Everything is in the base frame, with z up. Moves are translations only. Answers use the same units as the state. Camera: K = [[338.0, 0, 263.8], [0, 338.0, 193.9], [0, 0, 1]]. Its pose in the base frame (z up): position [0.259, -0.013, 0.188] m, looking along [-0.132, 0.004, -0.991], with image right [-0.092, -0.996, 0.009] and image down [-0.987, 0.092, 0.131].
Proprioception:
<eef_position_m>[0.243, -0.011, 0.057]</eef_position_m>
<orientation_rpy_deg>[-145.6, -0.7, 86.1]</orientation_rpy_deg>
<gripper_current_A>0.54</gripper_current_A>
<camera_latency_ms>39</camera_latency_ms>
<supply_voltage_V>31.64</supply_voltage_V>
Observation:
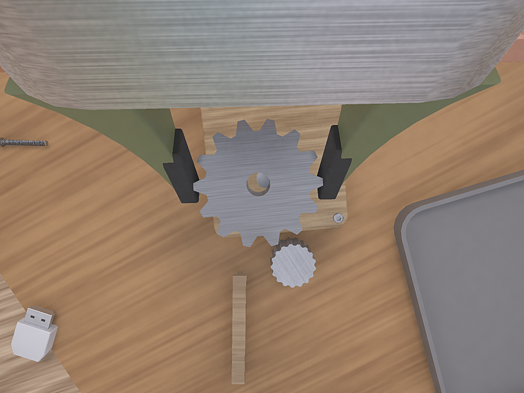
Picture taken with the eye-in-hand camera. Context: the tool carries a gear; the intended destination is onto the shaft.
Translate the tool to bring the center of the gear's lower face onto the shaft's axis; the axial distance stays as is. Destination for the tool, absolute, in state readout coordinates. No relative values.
[0.243, -0.014, 0.057]
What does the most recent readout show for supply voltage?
31.64 V
